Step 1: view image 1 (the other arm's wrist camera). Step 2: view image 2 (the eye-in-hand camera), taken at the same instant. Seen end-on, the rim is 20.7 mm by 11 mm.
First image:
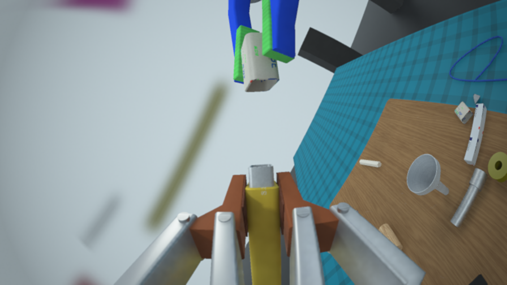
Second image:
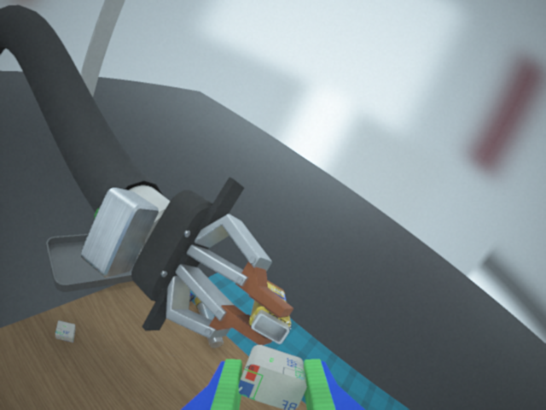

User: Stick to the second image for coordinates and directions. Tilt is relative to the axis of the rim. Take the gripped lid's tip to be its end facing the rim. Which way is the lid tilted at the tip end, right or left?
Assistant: Right
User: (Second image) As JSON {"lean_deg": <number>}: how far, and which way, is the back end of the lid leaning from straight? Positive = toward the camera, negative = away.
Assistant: {"lean_deg": 5}
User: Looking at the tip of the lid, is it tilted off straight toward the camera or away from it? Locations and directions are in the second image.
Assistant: Away
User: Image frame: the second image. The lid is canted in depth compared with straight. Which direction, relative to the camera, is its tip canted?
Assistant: Away from the camera
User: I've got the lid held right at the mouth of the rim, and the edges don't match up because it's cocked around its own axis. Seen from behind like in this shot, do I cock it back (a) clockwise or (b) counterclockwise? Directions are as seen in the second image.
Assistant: a
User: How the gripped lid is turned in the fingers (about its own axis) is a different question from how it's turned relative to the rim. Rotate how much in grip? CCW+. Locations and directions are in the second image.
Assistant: +20°
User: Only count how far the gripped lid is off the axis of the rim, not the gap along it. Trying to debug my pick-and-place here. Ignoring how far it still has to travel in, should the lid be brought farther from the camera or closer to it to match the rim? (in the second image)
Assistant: Closer
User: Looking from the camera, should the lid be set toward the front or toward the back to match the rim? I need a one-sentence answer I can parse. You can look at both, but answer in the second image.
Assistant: It should be set toward the front.
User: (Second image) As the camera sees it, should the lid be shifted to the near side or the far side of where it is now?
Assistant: the near side
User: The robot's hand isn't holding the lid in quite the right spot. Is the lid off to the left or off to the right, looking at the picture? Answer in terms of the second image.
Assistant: It's off to the right.
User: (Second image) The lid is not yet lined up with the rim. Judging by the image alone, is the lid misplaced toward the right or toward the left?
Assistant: Toward the right
